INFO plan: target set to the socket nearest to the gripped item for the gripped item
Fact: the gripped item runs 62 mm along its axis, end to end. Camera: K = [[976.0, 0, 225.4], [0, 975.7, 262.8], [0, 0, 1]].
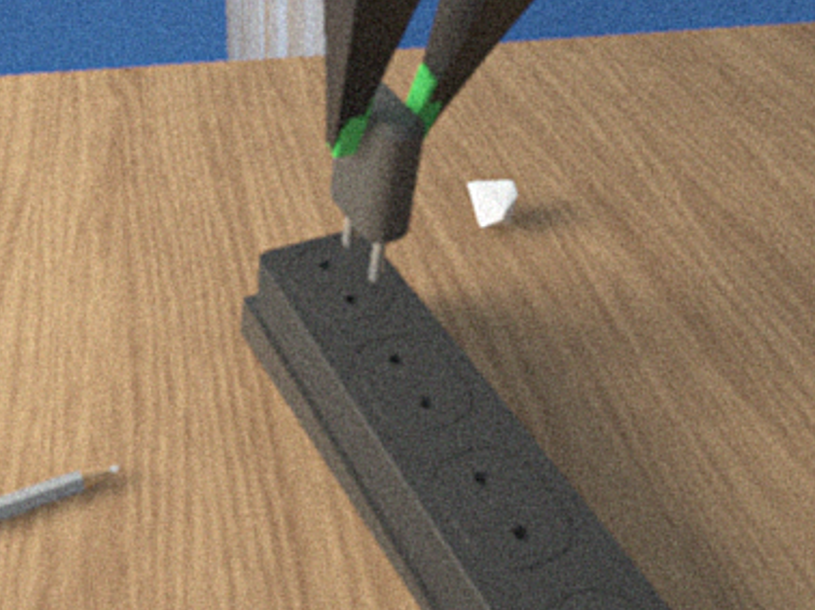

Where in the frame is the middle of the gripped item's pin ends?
(361, 261)
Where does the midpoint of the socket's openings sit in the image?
(339, 281)
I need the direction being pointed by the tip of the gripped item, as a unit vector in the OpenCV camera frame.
[-0.01, 0.75, 0.66]
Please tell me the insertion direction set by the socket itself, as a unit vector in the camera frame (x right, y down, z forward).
[-0.01, 0.75, 0.66]
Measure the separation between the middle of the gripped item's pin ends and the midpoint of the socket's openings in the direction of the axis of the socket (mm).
9.6
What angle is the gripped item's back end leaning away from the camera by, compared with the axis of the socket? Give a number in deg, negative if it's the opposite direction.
0
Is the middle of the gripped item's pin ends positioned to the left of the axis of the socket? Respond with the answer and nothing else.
No
